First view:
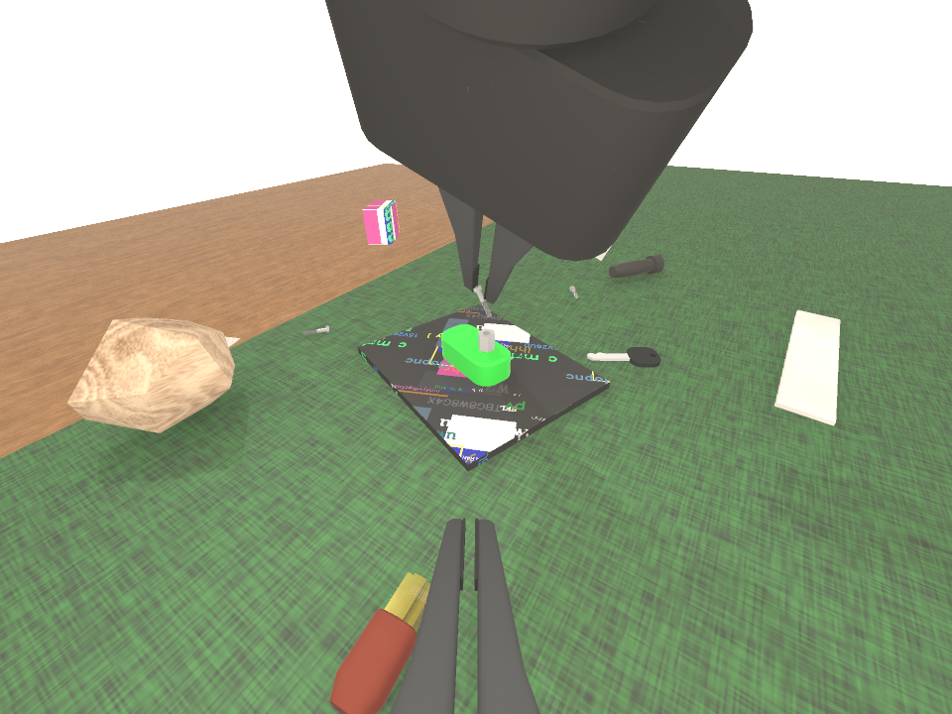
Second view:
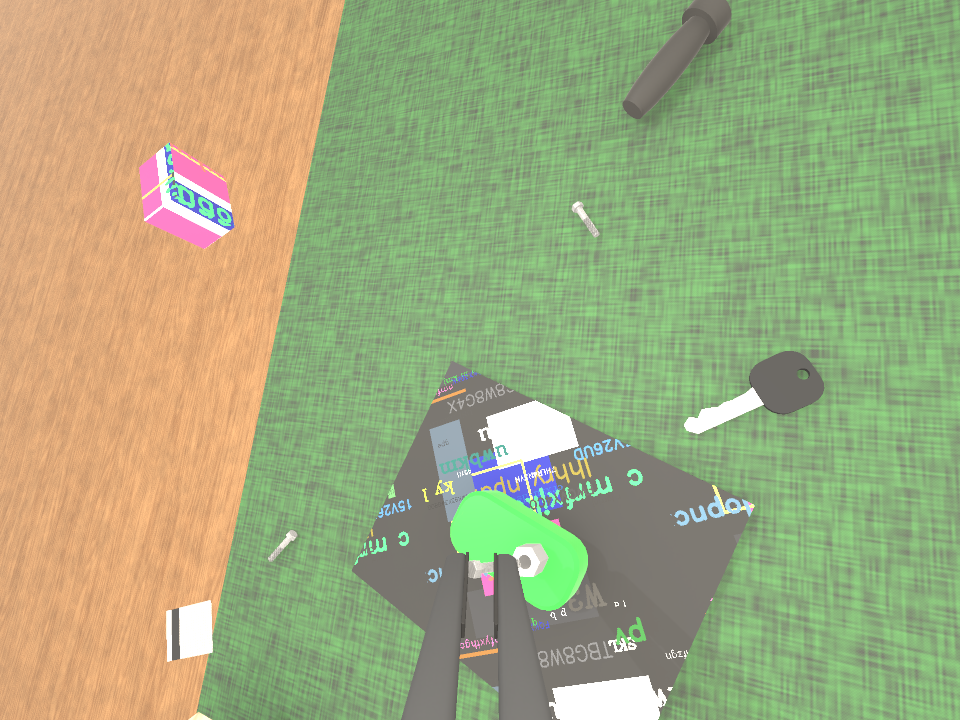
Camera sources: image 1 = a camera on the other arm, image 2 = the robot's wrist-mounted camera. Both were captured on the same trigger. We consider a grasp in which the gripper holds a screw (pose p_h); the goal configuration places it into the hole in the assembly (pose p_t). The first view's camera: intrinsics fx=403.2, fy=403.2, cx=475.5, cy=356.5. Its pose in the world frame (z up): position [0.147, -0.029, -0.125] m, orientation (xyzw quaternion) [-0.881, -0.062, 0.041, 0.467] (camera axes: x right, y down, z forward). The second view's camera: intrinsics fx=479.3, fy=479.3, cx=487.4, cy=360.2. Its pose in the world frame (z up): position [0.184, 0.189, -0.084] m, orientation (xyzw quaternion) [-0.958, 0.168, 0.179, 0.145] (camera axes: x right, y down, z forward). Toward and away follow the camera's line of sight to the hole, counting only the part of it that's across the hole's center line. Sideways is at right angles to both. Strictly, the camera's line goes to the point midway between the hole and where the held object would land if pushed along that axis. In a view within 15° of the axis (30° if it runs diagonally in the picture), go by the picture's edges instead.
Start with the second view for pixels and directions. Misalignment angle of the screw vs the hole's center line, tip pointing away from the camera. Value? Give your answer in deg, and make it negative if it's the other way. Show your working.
Tip at [517, 563]
10 mm back along its center line: [493, 566]
If it were straight, that would be at [506, 569]
The difference has a component of 12.2 px away from the camera
At about 3.04 px/mm, that's 12.2 / 3.04 = 4.0 mm
Its rear end leans asin(4.0 / 10) = 24° that way, so its tip points toward the camera
Answer: -24
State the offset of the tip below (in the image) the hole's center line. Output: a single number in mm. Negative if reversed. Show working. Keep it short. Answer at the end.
Tip at [517, 563], hole at [524, 561]
Gap along the axis ≈ 11.6 mm
Pushed straight in, it lands at [528, 558]
Its miss has a component of 1.5 px up in the image
Scale that way ≈ 3.16 px/mm
Offset = 1.5 / 3.16 = 0.5 mm
Answer: -0.5
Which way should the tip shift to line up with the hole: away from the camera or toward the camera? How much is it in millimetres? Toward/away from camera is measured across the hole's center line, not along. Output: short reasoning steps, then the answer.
The second view: tip at [517, 563], hole at [524, 561]
The first view: tip at [489, 315], hole at [486, 333]
Let g be the gap along the axis, d the offset away from the second view's camera, and s the offset downward in the second view
s ≈ -0.5 mm
In the second view it looks 2.4 mm out along the axis: 0.36 g + 0.93 d = 2.4
In the first view it looks 10.2 mm out along the axis: 0.86 g - 0.01 d - 0.51 s = 10.2
Solving: g = 11.5 mm, d = -1.9 mm
Answer: Away, 1.9 mm
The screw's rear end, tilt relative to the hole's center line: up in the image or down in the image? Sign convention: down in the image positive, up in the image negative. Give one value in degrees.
-13
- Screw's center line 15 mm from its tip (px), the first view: [479, 292]
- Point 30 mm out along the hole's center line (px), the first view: [486, 287]
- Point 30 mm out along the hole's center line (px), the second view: [490, 578]
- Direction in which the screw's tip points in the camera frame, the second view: [0.77, 0.17, 0.62]
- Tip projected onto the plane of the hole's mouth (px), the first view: [489, 332]
